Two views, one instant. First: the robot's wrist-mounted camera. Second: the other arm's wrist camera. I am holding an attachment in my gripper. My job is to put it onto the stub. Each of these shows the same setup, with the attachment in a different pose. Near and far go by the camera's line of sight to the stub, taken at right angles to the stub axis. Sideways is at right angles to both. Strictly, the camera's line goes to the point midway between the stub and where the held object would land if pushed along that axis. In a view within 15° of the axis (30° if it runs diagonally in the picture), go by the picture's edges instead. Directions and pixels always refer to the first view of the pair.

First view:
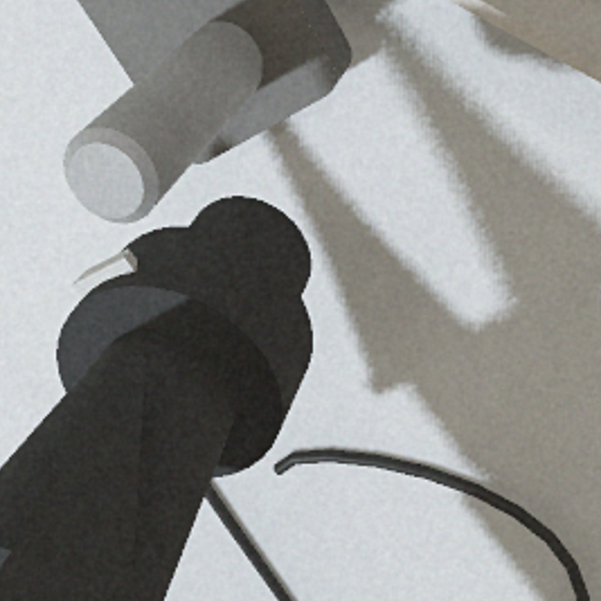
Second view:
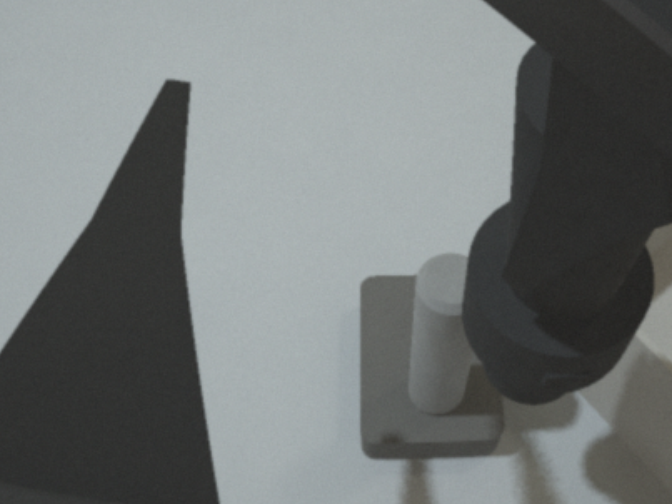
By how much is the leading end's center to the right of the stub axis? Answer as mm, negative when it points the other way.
26
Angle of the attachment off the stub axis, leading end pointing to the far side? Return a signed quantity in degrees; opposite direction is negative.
-2
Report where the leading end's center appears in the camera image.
[250, 254]
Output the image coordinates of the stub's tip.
[106, 181]
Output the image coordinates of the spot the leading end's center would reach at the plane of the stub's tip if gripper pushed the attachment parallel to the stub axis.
[251, 252]

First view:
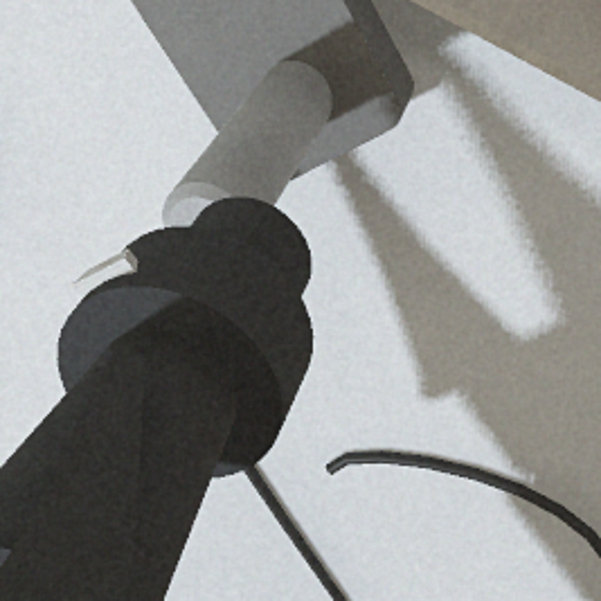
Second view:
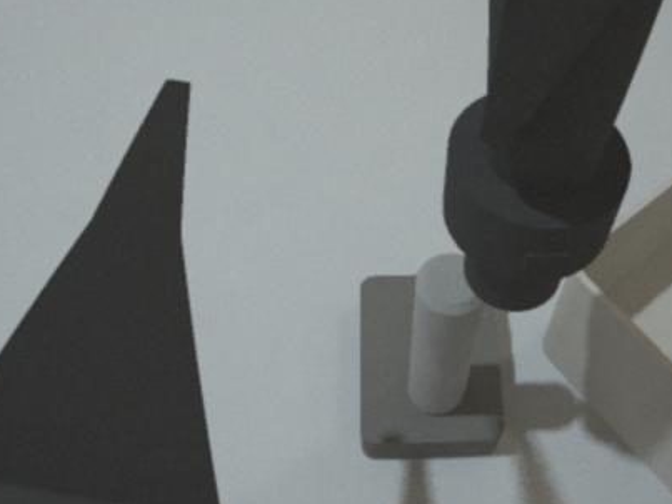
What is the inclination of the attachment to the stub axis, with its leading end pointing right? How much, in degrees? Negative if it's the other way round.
0
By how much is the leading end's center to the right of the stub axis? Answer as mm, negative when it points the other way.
9
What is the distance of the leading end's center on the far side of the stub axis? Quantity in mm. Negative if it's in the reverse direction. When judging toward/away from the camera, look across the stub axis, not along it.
-9
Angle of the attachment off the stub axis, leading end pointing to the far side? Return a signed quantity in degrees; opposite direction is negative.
0
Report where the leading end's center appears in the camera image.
[250, 255]
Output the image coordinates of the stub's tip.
[202, 230]
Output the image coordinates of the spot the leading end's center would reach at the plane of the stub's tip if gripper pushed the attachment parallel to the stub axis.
[268, 225]
